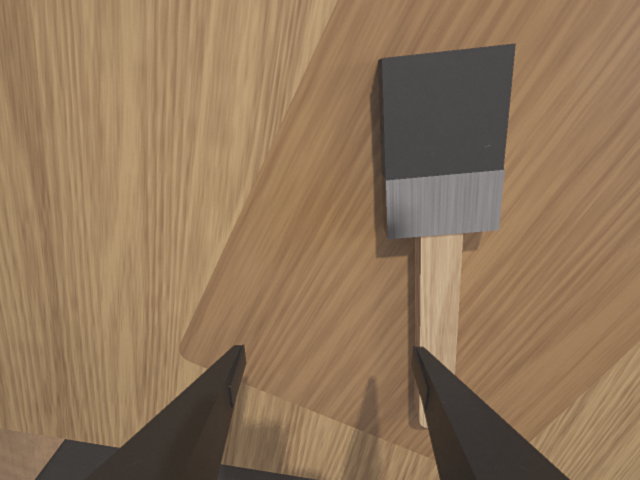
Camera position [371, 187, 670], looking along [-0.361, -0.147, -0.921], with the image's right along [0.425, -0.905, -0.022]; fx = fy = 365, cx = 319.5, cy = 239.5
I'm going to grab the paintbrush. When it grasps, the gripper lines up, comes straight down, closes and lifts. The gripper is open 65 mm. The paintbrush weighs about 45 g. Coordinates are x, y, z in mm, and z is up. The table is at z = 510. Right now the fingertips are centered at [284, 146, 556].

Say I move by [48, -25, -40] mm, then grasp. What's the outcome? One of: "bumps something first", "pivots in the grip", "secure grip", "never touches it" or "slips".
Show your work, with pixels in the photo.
Open fingertips: [351, 238] and [494, 238]
Their height above the table: 5 mm
Way in: clear.
The fingers overlap it by 8 mm from their tips.
Width at the pads: 34 mm
Once gripped, the pads press on it about 5° from head-on.
Weight: about 45 g
Center of mass: [438, 234], 5 mm horizontally from the middle of where it's gripped
The pads can hold that.
Answer: secure grip

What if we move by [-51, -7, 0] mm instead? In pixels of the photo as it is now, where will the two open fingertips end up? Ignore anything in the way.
[220, 441] and [366, 444]

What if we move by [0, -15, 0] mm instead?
[279, 366] and [444, 368]
